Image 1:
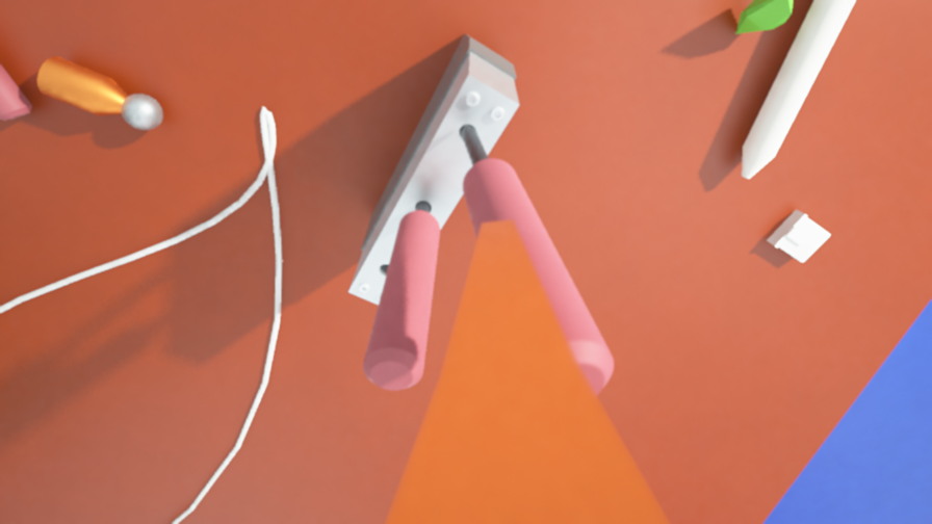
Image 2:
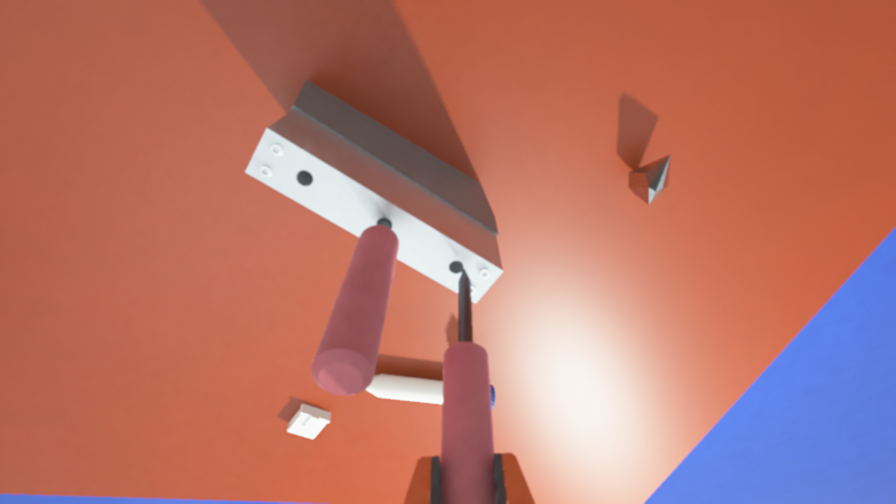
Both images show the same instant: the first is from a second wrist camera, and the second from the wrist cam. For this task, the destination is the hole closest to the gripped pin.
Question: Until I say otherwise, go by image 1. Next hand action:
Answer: Tilt the gripped pin's tail end 9° left, pivoting on its tip. Move the gripped pin 1 mm right and 3 mm to the far side. Then push it straight in.
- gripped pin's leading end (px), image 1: [465, 125]
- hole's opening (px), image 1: [467, 133]
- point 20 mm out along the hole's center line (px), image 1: [466, 159]
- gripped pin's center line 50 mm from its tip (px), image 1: [497, 203]
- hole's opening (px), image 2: [456, 267]
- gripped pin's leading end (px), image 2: [464, 269]
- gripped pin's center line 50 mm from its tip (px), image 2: [466, 383]
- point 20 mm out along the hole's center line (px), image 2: [456, 298]
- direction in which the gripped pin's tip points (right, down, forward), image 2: [0.01, -0.61, 0.79]
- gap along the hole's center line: 2 mm
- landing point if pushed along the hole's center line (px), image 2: [464, 266]
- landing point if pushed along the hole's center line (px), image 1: [465, 123]
